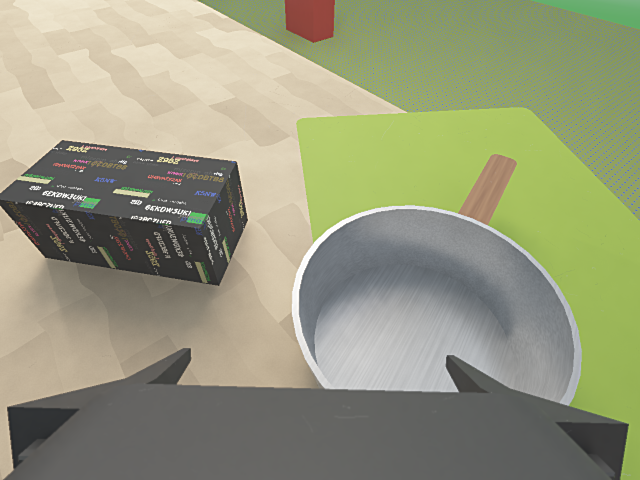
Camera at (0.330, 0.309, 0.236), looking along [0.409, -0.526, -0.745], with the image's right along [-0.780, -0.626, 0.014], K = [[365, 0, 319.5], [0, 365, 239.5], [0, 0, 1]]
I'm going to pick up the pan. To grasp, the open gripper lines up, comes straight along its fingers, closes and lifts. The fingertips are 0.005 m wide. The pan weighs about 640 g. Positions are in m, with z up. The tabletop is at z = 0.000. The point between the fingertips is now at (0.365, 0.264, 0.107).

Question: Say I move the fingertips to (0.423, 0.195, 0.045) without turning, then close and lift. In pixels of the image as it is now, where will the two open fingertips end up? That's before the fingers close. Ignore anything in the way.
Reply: (243, 264) and (385, 268)

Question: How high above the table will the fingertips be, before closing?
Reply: 0.045 m

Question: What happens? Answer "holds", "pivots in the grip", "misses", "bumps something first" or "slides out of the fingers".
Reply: pivots in the grip

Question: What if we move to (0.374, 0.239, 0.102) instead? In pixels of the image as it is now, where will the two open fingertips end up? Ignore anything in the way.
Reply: (227, 303) and (448, 309)

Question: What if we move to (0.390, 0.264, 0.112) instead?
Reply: (146, 309) and (389, 315)

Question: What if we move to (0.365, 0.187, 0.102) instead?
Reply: (321, 242) and (512, 247)

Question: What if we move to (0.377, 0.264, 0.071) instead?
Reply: (193, 371) and (399, 377)

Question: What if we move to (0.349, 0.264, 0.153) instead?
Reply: (186, 314) and (550, 324)

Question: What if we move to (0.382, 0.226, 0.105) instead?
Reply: (235, 271) and (445, 276)

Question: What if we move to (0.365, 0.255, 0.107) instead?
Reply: (209, 336) and (456, 343)

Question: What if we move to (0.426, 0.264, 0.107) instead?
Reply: (102, 269) and (316, 275)
